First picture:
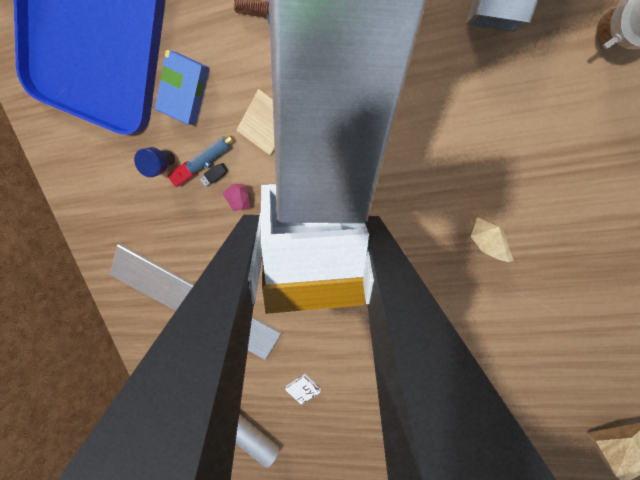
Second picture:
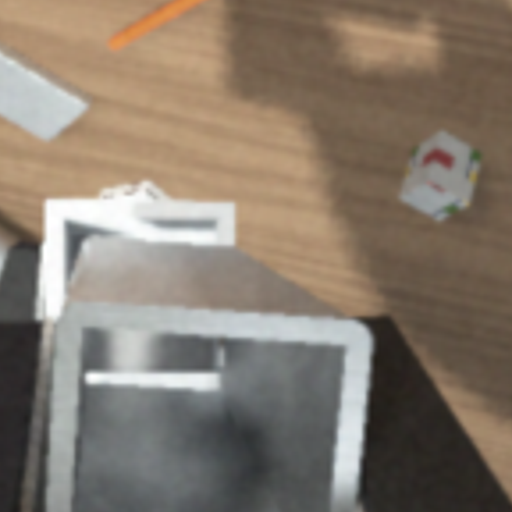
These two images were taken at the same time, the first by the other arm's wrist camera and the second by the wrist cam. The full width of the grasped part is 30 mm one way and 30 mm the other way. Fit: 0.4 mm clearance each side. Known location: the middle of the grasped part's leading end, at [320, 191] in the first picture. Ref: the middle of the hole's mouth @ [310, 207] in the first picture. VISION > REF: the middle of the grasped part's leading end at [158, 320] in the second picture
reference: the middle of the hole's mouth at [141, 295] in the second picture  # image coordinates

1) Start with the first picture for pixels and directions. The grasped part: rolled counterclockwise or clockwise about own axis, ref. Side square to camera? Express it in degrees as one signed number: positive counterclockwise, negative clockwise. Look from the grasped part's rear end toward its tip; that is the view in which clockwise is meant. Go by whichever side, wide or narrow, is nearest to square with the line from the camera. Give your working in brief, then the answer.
Across its tip, its midline runs from [278, 190] to [362, 192]
Square to the camera, that would run from [278, 186] to [363, 195]
So it's rolled about 7° counterclockwise
Answer: +7

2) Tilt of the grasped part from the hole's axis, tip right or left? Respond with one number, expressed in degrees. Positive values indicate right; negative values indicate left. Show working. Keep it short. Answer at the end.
Tip at [320, 191]
50 mm back along its center line: [336, 38]
If it were straight, that would be at [324, 25]
The difference has a component of 11.0 px right
At about 4.0 px/mm, that's 11.0 / 4.0 = 2.8 mm
Its rear end leans asin(2.8 / 50) = 3° that way, so its tip points left
Answer: -3

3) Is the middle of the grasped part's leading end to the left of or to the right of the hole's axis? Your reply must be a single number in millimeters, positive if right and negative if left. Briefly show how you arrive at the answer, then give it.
Tip at [320, 191], hole at [310, 207]
Gap along the axis ≈ 10.6 mm
Pushed straight in, it lands at [320, 215]
Its miss has a component of 10.3 px right
Scale that way ≈ 2.65 px/mm
Offset = 10.3 / 2.65 = 3.9 mm
Answer: +3.9

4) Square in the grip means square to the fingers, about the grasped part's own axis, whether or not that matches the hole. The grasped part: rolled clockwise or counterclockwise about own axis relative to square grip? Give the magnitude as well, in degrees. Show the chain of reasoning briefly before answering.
Across its tip, its midline runs from [278, 190] to [362, 192]
Square in the fingers, that would run from [278, 192] to [362, 189]
So it's rolled about 5° clockwise
Answer: Clockwise, 5°

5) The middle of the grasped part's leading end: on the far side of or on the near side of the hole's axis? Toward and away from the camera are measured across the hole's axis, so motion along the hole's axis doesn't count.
Near side

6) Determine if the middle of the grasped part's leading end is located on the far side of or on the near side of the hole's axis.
Near side

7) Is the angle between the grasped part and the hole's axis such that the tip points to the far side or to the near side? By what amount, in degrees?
Far side, 12°

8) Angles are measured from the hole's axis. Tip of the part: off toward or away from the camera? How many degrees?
Away, 12°

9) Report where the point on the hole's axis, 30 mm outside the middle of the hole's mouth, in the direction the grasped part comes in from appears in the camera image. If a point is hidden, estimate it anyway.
[310, 131]

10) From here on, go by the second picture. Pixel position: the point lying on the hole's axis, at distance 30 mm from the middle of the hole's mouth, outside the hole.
[140, 275]

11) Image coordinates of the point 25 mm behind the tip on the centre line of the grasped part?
[164, 338]

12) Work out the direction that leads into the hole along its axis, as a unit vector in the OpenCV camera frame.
[-0.08, 0.03, 1.00]

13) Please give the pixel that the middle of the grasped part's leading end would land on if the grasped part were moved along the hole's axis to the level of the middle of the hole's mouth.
[157, 325]

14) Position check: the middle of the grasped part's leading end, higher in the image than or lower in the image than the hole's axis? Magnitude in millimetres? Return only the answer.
Lower, 5.9 mm

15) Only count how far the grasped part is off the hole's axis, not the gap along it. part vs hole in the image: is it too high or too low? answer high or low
low
